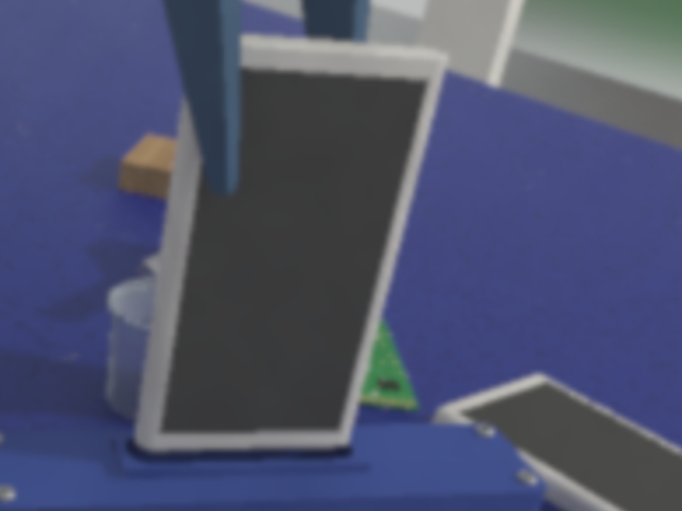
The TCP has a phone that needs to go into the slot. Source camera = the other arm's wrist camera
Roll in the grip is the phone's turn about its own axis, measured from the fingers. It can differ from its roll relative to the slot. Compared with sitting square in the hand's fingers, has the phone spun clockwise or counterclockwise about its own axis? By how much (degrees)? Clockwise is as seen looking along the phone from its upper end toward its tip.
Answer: clockwise, 26°

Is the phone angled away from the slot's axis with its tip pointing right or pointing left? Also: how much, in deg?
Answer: 0°

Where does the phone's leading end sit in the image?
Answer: [243, 440]

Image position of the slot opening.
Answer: [241, 447]

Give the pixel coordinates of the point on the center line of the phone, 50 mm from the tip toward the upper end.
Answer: [277, 267]

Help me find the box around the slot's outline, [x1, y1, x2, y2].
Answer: [121, 432, 359, 464]

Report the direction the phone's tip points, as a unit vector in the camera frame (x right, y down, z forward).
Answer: [-0.11, 0.85, 0.51]

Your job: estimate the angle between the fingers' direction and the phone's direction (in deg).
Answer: 16°

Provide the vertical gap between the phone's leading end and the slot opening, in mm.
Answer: 2.4 mm

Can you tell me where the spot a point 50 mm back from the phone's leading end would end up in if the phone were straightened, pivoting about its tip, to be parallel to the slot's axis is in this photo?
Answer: [278, 267]

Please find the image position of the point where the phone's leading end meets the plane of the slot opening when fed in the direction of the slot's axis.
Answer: [241, 447]
